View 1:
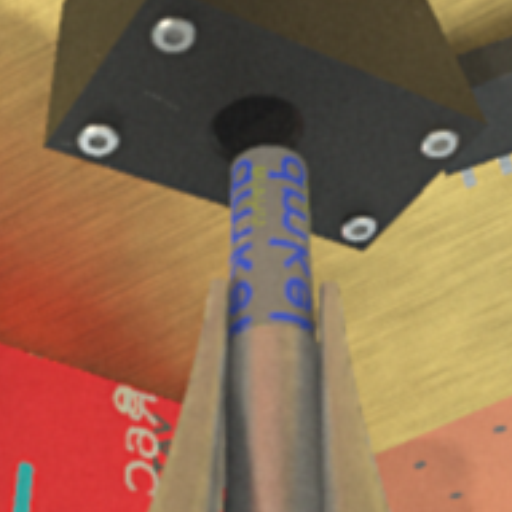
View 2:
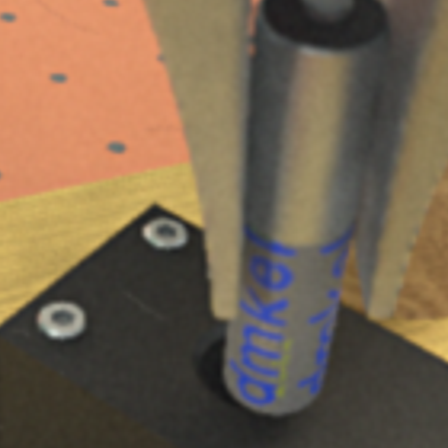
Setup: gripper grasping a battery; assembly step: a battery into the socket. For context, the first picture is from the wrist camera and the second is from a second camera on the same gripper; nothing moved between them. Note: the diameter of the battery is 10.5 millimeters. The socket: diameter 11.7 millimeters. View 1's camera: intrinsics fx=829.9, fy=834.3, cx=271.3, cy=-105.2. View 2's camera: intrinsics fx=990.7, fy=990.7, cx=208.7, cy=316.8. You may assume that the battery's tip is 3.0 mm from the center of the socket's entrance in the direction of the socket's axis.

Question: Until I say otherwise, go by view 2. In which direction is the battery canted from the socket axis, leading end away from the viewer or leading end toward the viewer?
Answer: away
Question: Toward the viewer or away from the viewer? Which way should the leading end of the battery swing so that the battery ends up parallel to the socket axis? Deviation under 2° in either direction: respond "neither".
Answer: toward
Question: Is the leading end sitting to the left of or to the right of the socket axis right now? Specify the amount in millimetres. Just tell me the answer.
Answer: 2 mm right
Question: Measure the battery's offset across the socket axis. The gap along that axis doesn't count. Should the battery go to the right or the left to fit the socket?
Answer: It should go to the left.
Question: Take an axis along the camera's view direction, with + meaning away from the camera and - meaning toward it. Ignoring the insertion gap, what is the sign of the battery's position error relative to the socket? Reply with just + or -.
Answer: -
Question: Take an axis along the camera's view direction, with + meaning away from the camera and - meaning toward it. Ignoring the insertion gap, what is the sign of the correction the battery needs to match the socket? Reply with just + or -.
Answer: +
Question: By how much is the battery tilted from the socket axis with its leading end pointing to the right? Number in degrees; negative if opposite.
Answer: 5
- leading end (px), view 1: (269, 168)
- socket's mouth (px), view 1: (256, 131)
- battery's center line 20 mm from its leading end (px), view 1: (271, 307)
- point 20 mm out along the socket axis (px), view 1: (275, 255)
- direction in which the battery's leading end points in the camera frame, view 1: [-0.02, -0.57, 0.82]
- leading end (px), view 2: (273, 376)
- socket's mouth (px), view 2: (253, 364)
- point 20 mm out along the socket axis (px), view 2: (290, 227)
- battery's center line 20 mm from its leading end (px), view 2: (292, 242)
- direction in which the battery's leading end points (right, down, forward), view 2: [-0.04, 0.66, 0.75]
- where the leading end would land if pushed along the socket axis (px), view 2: (267, 394)
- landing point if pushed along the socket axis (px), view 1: (266, 151)
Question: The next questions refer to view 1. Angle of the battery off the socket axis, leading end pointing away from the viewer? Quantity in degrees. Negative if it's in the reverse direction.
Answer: -3
